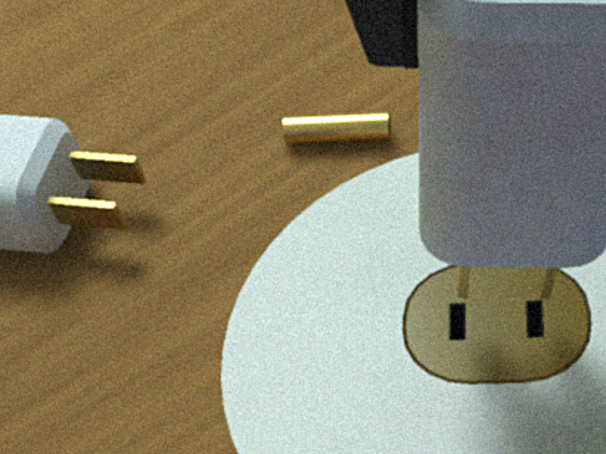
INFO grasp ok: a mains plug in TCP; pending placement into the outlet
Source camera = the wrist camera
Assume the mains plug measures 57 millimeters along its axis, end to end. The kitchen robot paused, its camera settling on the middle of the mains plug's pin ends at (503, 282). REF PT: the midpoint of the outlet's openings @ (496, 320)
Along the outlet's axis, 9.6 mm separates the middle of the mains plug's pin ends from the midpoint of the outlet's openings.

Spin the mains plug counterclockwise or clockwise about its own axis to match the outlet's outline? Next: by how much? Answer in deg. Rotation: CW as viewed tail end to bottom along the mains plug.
0°
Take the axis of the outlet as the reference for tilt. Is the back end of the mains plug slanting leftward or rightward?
It slants rightward.
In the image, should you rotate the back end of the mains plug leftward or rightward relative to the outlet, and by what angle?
Leftward, 5°
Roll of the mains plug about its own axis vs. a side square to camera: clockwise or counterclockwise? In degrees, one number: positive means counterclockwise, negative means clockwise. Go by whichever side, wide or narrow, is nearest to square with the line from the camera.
8
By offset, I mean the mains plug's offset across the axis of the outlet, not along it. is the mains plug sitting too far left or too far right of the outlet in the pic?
too far right
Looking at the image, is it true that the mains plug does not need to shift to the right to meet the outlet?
Yes
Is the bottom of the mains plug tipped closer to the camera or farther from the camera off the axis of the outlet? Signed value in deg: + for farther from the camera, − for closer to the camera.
5
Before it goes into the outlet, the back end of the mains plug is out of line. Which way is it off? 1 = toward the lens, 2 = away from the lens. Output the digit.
1
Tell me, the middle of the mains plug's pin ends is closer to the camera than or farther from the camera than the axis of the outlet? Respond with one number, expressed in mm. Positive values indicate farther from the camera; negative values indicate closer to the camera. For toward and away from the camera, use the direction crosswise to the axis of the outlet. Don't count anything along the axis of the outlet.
-0.1
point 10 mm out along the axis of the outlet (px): (495, 280)
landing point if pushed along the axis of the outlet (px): (503, 320)
